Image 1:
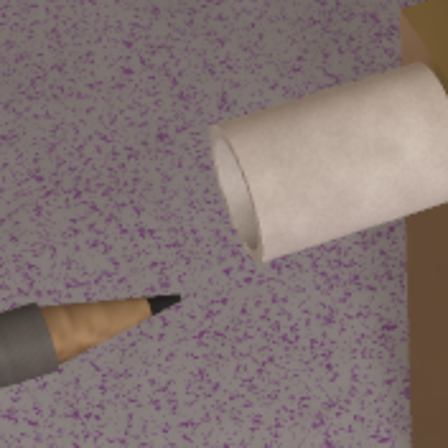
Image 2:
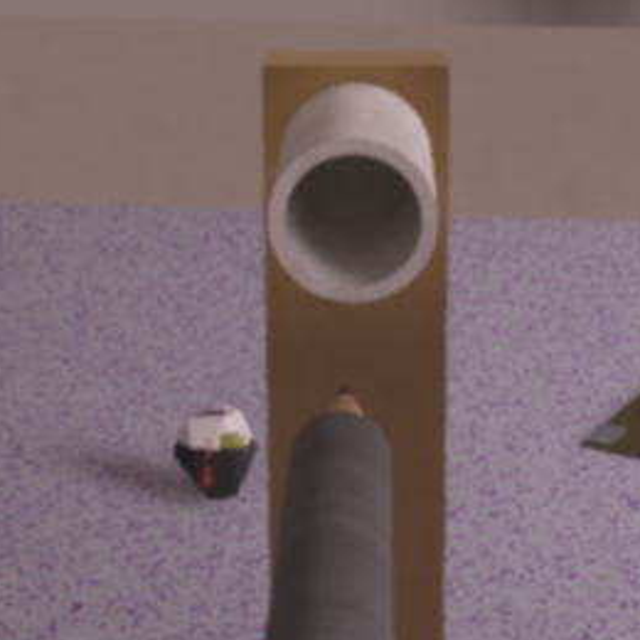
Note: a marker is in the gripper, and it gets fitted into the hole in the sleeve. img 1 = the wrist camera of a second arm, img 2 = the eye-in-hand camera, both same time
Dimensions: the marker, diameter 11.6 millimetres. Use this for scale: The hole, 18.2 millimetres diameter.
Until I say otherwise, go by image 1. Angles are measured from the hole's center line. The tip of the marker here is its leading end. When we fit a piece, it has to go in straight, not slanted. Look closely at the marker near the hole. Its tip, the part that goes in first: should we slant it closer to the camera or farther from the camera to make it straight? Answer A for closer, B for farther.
A
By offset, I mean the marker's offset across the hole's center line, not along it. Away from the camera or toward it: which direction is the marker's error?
Away from the camera.
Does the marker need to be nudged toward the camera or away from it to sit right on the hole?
Toward it
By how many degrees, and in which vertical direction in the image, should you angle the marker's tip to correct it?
2° up
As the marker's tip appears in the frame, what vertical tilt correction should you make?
Tip tilted up
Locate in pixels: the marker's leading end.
x=180, y=297
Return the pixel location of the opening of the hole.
x=236, y=194
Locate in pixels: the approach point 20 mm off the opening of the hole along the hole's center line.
x=115, y=232
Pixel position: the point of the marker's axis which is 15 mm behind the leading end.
x=93, y=322
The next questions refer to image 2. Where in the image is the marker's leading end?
x=343, y=391
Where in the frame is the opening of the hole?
x=353, y=221
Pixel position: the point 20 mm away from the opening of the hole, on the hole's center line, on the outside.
x=351, y=267
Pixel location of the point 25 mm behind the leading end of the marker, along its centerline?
x=339, y=465
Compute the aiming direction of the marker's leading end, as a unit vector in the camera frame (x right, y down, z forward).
[0.00, -0.19, 0.98]
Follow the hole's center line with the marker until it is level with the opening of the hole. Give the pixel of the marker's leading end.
x=345, y=359
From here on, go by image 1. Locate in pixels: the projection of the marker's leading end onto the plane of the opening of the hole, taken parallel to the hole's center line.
x=245, y=276
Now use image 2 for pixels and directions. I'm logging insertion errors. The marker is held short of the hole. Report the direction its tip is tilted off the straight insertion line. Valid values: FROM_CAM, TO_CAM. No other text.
FROM_CAM
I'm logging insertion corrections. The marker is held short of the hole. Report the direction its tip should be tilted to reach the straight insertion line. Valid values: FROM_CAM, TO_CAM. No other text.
TO_CAM
